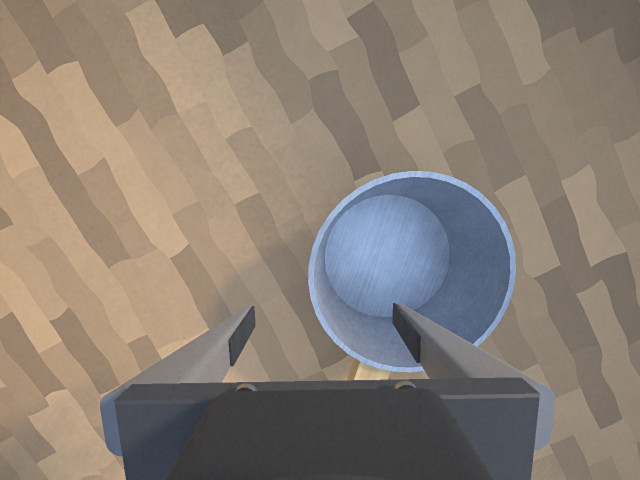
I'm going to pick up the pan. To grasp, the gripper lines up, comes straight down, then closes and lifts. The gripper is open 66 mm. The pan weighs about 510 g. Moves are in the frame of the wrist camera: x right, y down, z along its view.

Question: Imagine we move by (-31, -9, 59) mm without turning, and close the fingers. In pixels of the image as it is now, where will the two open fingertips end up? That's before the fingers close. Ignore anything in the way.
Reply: (233, 278) and (325, 276)

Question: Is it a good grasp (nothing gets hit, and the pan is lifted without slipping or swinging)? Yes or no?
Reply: Yes
